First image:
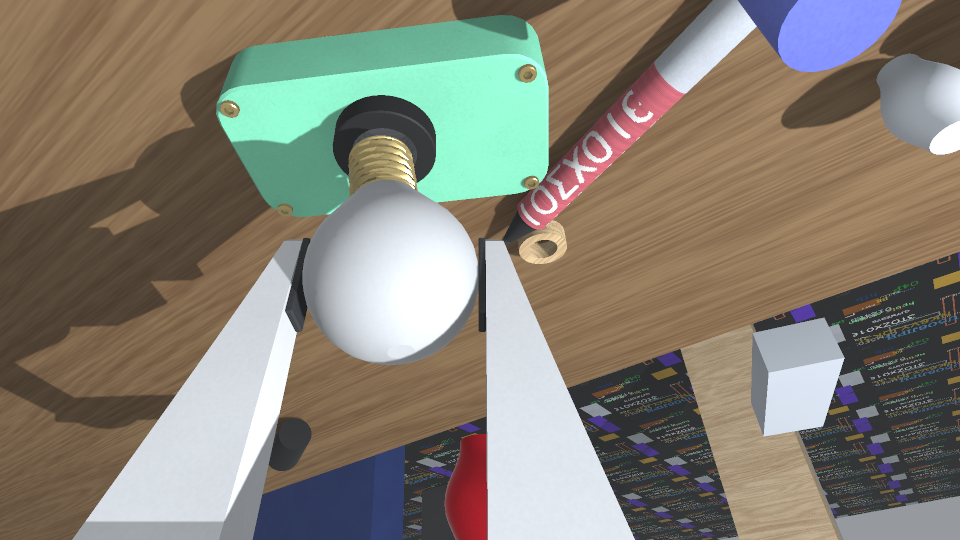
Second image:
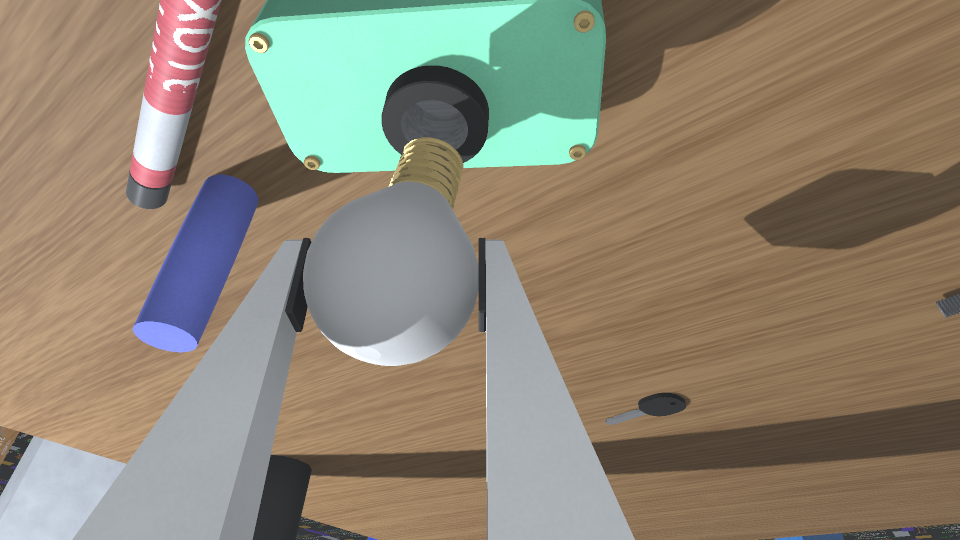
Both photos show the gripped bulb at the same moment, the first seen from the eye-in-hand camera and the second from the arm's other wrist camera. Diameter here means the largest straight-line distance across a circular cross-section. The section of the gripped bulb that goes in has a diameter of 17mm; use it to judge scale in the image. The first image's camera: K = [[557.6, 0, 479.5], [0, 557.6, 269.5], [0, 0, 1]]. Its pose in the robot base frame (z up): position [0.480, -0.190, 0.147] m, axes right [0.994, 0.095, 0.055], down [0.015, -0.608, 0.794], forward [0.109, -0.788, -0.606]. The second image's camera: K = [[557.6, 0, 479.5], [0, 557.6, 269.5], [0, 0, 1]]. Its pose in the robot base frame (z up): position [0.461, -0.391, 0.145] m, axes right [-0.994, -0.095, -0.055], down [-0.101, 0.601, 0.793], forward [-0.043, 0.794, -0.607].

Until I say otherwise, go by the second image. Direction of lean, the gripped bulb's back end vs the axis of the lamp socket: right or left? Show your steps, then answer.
Leading end at [433, 161]
50 mm back along its center line: [379, 319]
If it were straight, that would be at [408, 322]
The difference has a component of 29.2 px left
At about 4.83 px/mm, that's 29.2 / 4.83 = 6.0 mm
Its back end leans asin(6.0 / 50) = 7° that way, so its leading end points right
Final answer: Left
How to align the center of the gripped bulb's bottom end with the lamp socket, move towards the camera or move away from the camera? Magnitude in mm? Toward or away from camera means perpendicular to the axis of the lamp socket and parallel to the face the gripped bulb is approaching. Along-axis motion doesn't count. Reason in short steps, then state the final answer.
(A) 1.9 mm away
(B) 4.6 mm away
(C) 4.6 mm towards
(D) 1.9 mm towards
The second image: leading end at [433, 161], lamp socket at [434, 128]
The first image: leading end at [380, 159], lamp socket at [384, 154]
Let g be the gap along the axis, d the offset away from the second image's camera, and s the offset to the right in the second image
s ≈ 1.0 mm
In the second image it looks 8.3 mm out along the axis: 0.63 g + 0.78 d = 8.3
In the first image it looks 1.5 mm out along the axis: 0.66 g - 0.75 d = 1.5
Solving: g = 7.5 mm, d = 4.6 mm
Final answer: C
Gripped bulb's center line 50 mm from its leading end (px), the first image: [397, 318]
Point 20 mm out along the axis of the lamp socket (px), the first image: [381, 206]
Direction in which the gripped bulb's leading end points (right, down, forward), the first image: [-0.18, -0.78, 0.60]
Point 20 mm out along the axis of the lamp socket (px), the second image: [425, 181]
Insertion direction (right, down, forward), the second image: [0.05, -0.79, 0.61]
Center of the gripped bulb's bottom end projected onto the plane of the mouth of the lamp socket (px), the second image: [436, 142]
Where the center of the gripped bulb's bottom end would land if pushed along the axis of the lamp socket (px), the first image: [382, 140]
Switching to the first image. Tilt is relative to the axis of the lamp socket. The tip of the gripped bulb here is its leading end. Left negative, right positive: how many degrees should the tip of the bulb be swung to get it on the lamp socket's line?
7°
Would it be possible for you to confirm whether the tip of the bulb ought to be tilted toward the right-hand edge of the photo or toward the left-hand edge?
It ought to be tilted toward the right-hand edge.
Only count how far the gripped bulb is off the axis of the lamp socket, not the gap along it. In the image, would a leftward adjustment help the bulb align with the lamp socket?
No
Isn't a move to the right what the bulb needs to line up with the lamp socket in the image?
Yes
